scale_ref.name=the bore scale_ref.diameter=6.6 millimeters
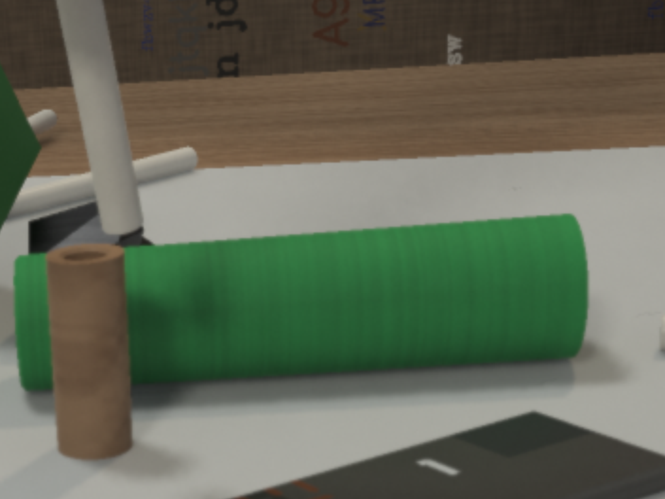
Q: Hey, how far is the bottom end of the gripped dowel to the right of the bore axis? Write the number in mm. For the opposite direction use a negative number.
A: 6
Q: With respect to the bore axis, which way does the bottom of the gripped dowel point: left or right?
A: right
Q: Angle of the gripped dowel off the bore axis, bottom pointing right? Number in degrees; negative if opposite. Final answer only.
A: 8
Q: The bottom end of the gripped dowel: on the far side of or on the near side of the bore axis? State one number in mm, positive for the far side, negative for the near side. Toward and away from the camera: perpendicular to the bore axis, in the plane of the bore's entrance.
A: -12
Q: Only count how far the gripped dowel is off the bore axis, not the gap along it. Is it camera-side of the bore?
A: Yes.
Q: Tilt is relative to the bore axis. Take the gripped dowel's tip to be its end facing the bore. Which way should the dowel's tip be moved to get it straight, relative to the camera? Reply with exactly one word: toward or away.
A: toward
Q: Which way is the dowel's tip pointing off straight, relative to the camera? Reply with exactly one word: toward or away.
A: away
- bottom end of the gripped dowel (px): (123, 224)
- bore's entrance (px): (84, 253)
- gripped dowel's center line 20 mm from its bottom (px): (98, 95)
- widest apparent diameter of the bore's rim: 44 px
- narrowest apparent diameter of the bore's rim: 11 px
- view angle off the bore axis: 75 degrees
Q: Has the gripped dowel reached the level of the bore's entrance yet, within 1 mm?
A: no
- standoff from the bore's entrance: 7 mm
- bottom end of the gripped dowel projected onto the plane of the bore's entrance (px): (125, 272)
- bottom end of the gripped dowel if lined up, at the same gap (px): (82, 207)
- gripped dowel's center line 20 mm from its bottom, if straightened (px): (116, 83)
